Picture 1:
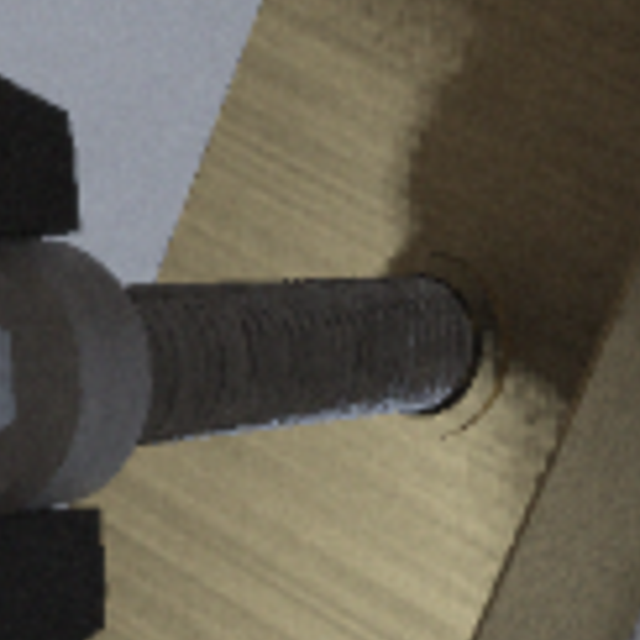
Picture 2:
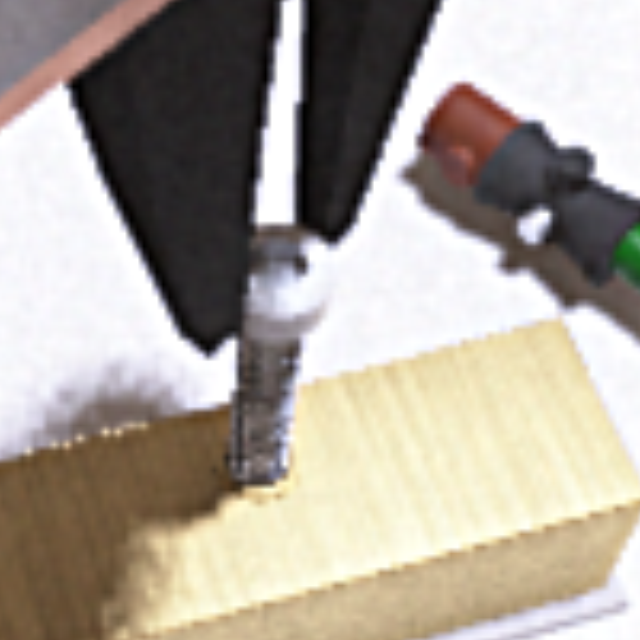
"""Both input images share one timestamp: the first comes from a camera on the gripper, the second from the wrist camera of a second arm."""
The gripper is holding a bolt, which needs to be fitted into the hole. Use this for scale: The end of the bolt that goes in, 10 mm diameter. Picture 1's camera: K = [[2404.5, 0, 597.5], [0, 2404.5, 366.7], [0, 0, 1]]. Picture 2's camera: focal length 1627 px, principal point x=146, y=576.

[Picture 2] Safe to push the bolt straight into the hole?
Yes. It's lined up and straight, so guide it straight in.
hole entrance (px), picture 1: x=418, y=345
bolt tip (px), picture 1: x=416, y=342
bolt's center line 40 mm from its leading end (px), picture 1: x=80, y=369
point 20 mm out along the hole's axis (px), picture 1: x=270, y=356
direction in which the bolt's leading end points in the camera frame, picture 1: [0.42, -0.05, 0.90]
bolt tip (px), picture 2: x=257, y=459
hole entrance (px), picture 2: x=258, y=459
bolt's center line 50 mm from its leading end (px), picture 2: x=277, y=268
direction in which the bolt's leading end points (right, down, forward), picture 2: [0.01, 0.44, 0.90]
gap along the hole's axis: 0.2 mm
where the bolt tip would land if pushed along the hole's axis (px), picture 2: x=257, y=459
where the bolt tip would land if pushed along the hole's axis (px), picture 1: x=417, y=342

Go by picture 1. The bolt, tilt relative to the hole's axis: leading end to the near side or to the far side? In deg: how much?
0 degrees

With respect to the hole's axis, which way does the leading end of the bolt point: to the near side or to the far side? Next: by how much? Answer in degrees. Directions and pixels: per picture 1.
0 degrees
